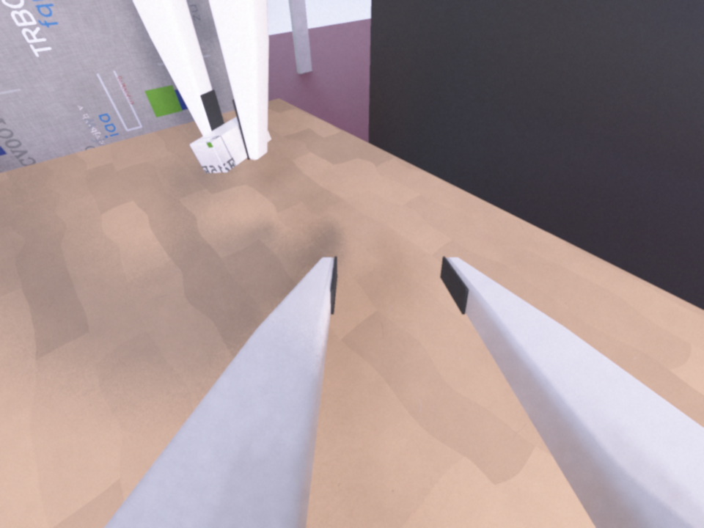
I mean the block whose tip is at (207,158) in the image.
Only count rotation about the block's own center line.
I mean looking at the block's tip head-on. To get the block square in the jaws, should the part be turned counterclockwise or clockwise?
clockwise

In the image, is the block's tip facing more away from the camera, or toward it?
toward

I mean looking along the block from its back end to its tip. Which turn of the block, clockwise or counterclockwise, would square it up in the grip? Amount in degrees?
counterclockwise, 14 deg

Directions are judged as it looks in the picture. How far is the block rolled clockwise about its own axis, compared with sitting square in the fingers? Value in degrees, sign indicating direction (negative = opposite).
-14
